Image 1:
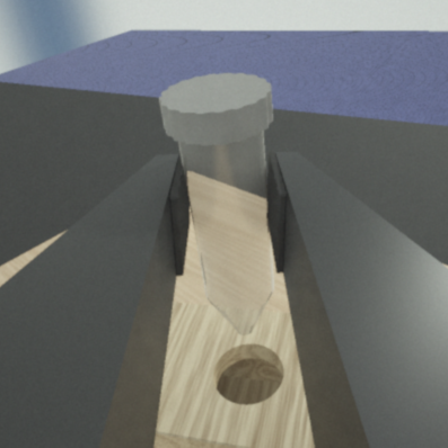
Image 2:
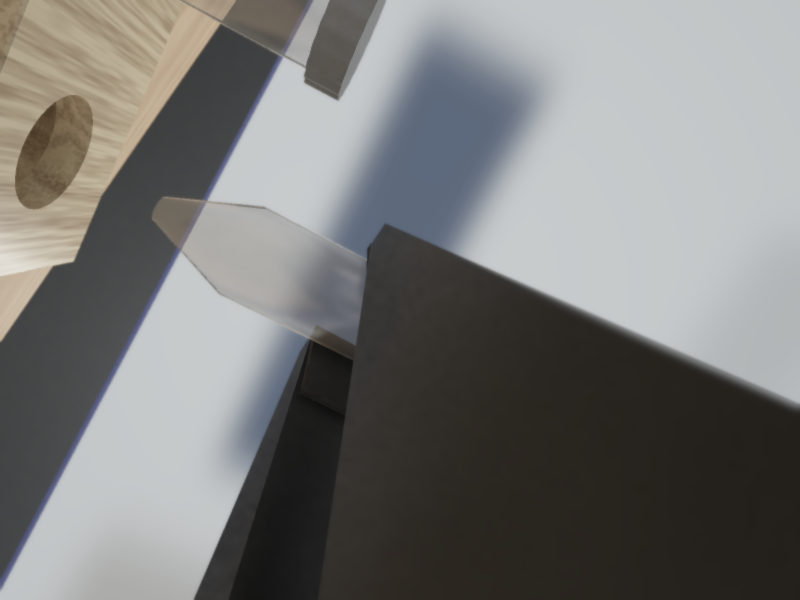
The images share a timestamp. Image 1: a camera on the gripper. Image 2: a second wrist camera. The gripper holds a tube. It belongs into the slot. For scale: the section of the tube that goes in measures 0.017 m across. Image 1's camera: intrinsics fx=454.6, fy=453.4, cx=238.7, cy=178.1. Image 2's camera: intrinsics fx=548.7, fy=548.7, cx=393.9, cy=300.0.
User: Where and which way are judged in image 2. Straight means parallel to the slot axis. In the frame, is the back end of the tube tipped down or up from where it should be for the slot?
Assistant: down

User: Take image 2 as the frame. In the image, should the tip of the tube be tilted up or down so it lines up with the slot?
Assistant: down

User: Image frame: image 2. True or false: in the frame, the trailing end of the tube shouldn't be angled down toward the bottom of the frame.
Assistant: True

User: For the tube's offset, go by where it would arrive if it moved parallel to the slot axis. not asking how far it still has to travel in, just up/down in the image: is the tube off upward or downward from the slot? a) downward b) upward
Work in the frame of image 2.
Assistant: a

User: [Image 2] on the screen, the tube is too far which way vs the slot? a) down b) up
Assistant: a
